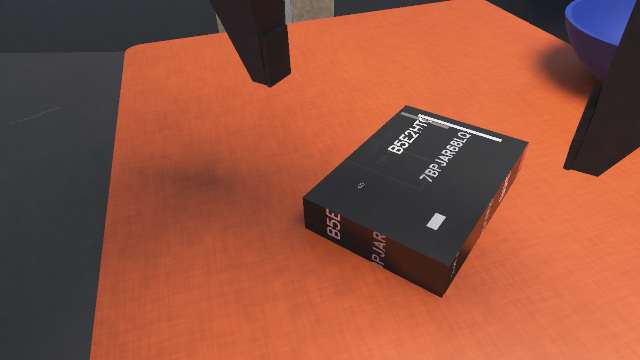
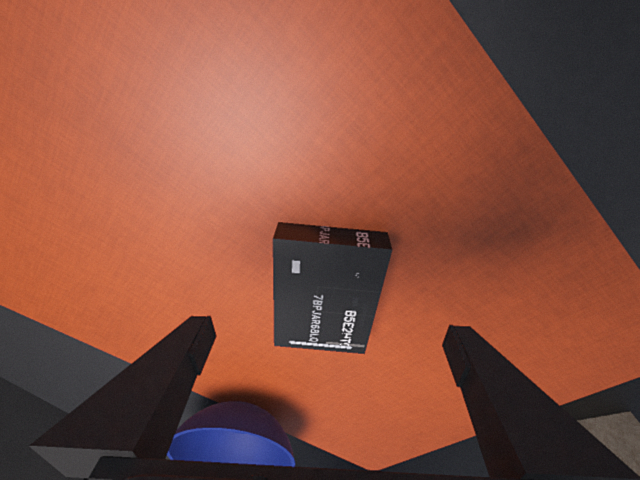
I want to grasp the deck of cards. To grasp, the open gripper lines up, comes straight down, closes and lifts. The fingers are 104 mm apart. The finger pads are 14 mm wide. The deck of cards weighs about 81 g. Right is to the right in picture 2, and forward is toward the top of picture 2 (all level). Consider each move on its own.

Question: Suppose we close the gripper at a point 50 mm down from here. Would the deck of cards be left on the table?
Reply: No.

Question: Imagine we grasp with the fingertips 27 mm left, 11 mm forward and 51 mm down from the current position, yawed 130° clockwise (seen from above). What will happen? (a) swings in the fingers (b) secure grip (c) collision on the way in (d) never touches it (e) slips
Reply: e

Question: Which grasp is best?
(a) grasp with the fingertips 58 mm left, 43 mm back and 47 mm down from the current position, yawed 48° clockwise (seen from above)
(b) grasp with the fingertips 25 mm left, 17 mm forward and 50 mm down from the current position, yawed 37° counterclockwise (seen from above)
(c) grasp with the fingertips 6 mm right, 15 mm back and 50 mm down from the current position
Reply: (c)

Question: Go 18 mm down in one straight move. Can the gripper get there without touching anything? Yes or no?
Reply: Yes

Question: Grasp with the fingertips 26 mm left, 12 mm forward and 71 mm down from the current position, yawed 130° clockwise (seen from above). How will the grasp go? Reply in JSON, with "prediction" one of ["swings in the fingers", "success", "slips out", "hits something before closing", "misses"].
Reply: {"prediction": "hits something before closing"}

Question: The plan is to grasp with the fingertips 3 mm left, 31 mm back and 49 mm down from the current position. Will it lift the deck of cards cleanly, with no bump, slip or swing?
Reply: Yes.

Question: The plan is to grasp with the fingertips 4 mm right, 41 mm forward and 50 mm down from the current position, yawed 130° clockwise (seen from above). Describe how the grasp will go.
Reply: A finger hits the deck of cards on the way in.

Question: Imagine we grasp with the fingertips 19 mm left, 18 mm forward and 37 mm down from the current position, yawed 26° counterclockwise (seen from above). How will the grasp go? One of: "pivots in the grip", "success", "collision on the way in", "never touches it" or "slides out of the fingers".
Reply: never touches it

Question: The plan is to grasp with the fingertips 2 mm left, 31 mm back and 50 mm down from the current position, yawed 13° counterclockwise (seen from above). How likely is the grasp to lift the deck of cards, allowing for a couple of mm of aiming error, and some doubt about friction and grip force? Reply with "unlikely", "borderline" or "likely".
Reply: likely

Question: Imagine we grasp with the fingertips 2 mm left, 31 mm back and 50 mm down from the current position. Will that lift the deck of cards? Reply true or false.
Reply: true

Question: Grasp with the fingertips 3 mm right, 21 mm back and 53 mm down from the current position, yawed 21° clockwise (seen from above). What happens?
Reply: It's held firmly, and lifts cleanly.
